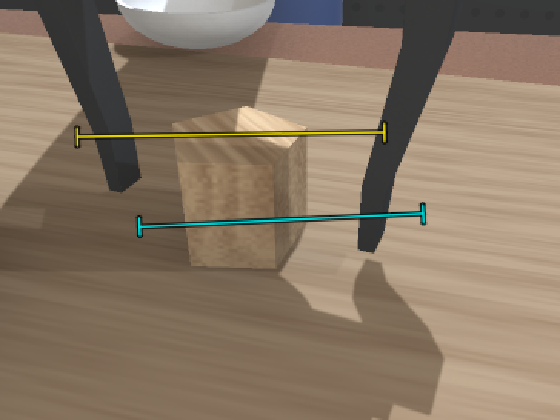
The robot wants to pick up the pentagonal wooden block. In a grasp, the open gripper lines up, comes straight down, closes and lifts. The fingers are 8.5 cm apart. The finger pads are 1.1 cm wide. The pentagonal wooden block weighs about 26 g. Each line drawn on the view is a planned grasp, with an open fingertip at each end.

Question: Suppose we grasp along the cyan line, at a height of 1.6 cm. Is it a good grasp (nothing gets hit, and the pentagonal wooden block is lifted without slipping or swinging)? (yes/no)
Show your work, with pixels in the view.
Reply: Open fingertips: (139, 226) and (423, 213)
Way in: clear.
The fingers overlap it by 2.1 cm from their tips.
Width at the pads: 2.8 cm
Once gripped, the pads press on it about 20° from head-on.
Weight: about 26 g
Center of mass: (239, 186), 1.7 cm horizontally from the middle of where it's gripped
The pads can hold that.
Answer: yes
